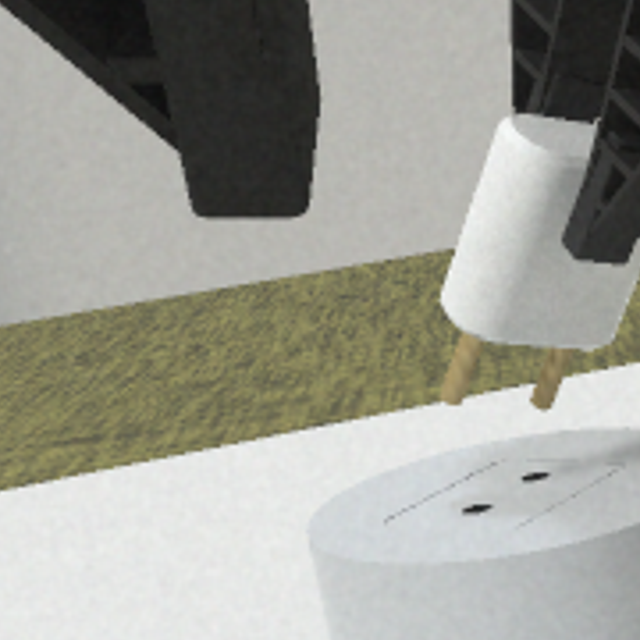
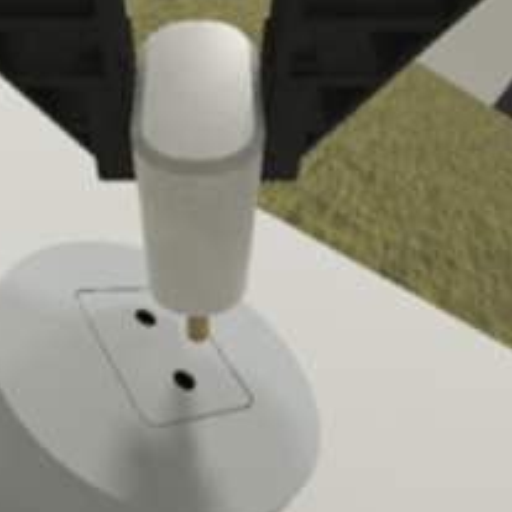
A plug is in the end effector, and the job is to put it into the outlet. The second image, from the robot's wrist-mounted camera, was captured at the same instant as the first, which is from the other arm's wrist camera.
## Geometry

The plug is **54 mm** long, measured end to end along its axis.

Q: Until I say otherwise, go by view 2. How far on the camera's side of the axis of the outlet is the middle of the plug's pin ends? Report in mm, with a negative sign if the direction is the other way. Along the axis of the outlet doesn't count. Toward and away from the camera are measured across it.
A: +1.0
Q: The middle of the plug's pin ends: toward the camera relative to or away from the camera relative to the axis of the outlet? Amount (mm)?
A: 1.0 mm toward
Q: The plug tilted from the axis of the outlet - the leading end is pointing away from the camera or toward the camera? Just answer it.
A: away
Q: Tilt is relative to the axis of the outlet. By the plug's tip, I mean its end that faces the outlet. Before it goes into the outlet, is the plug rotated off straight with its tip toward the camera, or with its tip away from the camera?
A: It's rotated with its tip away from the camera.
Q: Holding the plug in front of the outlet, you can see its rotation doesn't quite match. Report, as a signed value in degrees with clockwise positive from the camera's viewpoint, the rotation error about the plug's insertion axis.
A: +29 degrees
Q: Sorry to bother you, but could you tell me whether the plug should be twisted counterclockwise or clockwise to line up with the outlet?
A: Counterclockwise
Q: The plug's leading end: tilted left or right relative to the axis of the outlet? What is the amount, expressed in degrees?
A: 17° right
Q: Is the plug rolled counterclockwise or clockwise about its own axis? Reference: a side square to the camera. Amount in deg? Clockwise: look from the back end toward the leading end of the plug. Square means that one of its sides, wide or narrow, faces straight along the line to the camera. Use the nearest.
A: 0°
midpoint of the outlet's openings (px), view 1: (506, 492)
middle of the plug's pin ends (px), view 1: (495, 402)
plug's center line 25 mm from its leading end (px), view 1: (539, 286)
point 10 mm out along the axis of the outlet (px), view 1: (497, 441)
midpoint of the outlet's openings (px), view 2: (164, 347)
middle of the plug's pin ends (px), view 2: (197, 295)
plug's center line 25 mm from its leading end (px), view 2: (197, 217)
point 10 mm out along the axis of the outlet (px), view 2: (183, 316)
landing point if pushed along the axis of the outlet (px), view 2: (163, 350)
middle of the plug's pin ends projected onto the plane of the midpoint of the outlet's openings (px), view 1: (511, 491)
